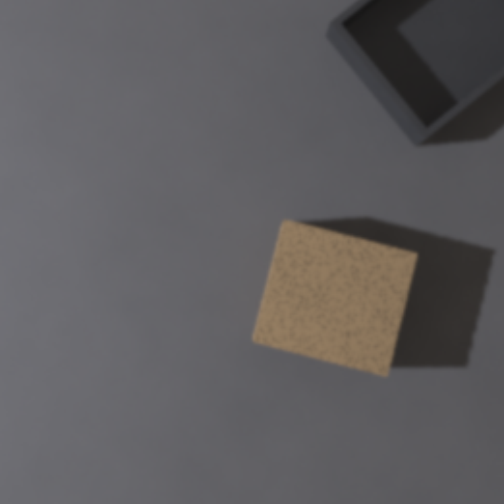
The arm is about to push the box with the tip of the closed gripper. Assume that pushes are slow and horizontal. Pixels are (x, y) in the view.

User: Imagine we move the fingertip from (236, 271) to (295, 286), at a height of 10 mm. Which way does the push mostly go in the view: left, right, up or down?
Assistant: right

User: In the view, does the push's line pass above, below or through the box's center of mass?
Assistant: Through it

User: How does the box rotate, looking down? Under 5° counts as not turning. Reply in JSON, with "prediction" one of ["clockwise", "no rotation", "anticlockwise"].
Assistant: {"prediction": "no rotation"}
